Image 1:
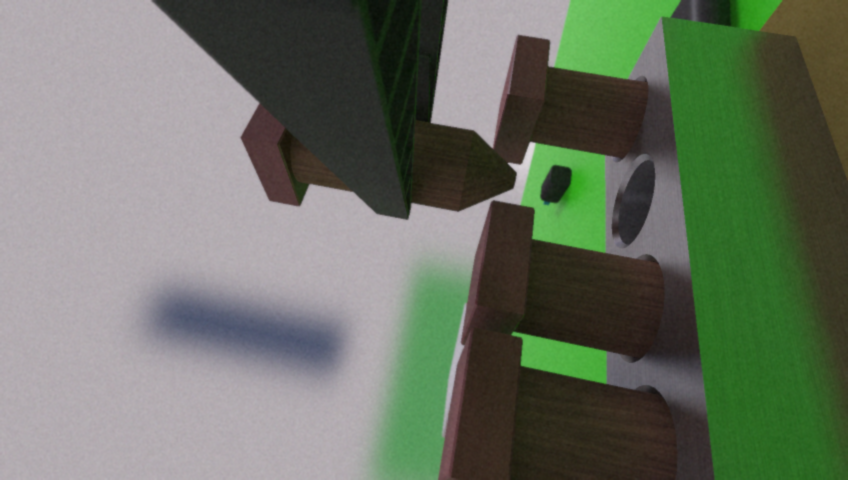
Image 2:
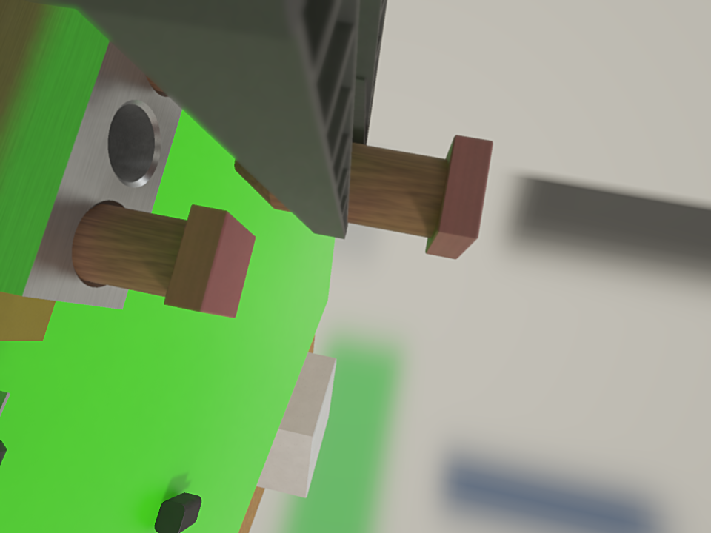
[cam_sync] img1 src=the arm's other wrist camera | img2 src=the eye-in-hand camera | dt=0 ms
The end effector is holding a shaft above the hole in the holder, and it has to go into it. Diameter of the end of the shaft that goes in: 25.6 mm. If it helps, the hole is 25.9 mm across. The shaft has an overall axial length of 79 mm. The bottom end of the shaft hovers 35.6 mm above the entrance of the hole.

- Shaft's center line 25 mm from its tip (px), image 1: (435, 166)
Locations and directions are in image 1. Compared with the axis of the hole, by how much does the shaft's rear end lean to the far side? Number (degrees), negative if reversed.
0
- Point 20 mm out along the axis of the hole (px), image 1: (565, 189)
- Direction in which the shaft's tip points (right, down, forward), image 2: [-0.98, -0.19, 0.07]
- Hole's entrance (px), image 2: (136, 145)
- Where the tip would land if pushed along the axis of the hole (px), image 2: (136, 145)
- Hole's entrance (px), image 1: (631, 201)
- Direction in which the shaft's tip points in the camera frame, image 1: [0.98, 0.19, -0.07]
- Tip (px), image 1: (514, 180)
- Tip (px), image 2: (237, 163)
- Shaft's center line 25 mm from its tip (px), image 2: (310, 176)
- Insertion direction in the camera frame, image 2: [-0.98, -0.19, 0.08]
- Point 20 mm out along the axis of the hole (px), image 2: (192, 155)
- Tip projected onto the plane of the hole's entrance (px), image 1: (631, 201)
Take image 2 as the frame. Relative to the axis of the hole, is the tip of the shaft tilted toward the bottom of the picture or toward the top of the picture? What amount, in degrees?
0°
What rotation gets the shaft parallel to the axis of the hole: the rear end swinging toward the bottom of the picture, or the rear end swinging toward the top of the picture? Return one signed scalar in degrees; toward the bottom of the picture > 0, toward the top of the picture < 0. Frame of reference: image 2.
0
